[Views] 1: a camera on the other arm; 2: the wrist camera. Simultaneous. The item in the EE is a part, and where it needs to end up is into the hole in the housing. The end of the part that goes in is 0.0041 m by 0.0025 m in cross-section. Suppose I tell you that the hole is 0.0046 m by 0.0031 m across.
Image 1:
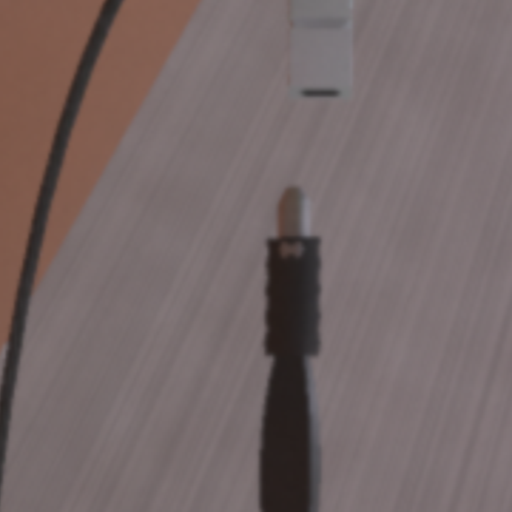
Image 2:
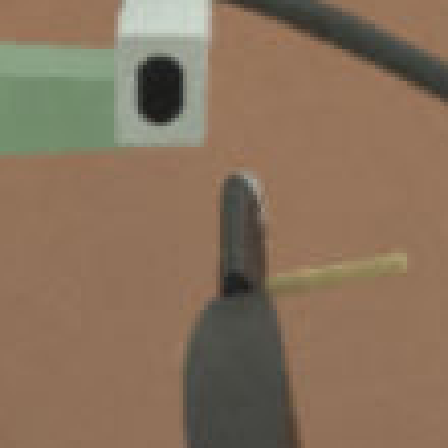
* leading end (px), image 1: [294, 187]
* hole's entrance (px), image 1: [320, 93]
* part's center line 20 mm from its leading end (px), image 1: [292, 354]
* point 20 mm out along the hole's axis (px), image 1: [318, 258]
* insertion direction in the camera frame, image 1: [0.00, -0.96, 0.28]
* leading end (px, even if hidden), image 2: [243, 192]
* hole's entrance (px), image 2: [160, 90]
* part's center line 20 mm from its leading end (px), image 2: [243, 324]
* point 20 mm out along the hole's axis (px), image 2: [149, 199]
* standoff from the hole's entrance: 10.4 mm
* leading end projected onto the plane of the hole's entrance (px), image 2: [243, 136]
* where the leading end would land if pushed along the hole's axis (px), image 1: [295, 106]
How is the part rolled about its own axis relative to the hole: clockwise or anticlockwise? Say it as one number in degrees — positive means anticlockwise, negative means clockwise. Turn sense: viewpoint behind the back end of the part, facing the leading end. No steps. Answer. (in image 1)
10.2
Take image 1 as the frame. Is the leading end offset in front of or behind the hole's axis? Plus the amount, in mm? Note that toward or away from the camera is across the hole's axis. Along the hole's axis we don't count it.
5.8 mm behind
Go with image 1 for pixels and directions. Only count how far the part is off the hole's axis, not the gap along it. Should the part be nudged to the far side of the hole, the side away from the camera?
No
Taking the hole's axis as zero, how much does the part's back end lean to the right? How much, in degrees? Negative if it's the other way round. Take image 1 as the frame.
0.0
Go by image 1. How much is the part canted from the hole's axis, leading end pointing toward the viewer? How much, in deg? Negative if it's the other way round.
0.0
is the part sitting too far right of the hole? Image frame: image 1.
no
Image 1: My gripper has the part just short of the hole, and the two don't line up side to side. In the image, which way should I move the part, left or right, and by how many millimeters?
Right, 3.0 mm
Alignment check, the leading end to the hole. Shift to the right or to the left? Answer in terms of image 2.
left
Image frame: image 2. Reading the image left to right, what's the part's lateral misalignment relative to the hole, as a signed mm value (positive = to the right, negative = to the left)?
+5.8 mm
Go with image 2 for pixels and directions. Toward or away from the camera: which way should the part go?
Toward the camera
